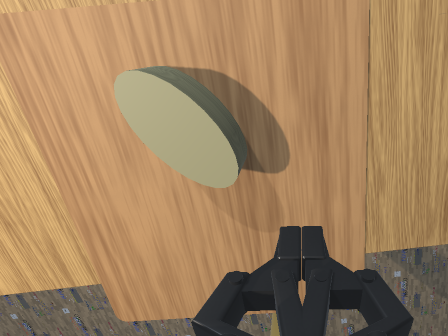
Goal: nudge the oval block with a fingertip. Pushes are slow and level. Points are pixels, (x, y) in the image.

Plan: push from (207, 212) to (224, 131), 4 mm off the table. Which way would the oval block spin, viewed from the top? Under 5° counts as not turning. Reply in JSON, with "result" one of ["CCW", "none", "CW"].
{"result": "CCW"}
